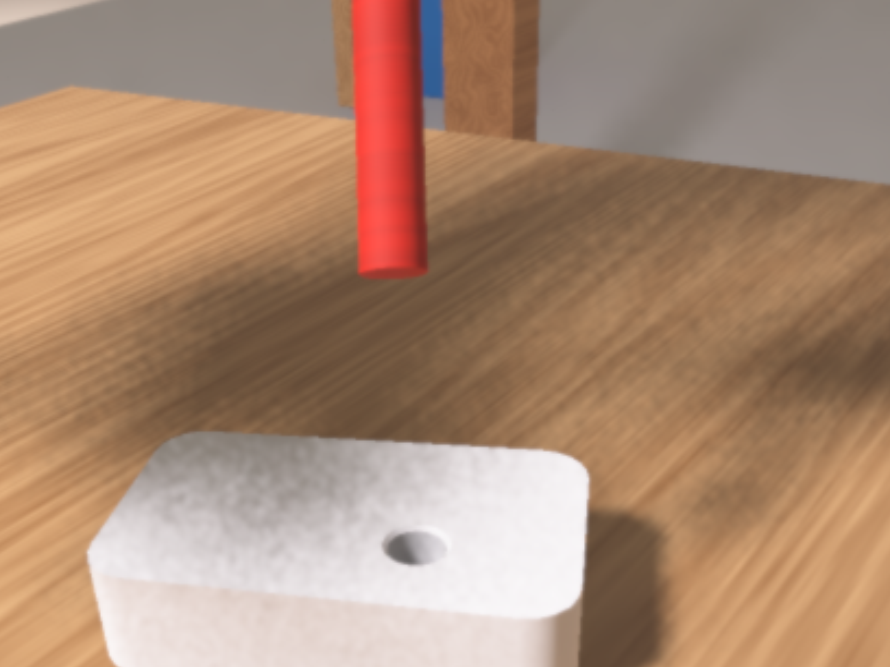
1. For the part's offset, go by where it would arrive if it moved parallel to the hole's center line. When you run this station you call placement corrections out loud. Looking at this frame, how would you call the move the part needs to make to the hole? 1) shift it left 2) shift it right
2
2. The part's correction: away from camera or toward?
Away from the camera.
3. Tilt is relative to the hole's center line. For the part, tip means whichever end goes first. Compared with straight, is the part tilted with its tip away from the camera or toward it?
It's tilted with its tip toward the camera.
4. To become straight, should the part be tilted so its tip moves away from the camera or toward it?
It should be tilted so its tip moves away from the camera.
